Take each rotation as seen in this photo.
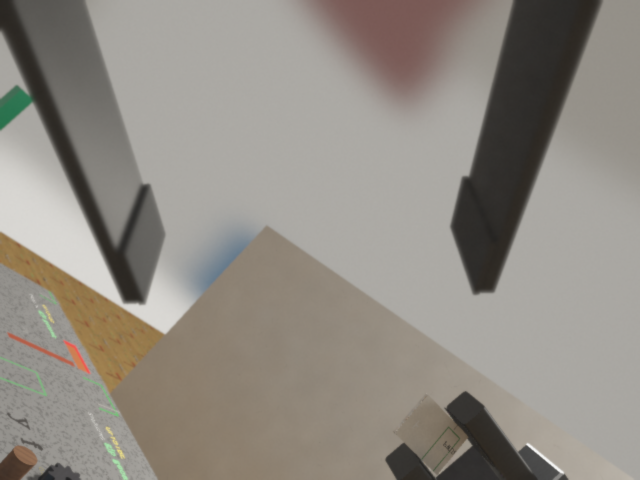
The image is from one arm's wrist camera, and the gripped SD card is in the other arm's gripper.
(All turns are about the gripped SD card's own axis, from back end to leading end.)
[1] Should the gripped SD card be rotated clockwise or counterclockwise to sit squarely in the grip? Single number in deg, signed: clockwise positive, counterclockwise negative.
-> +6
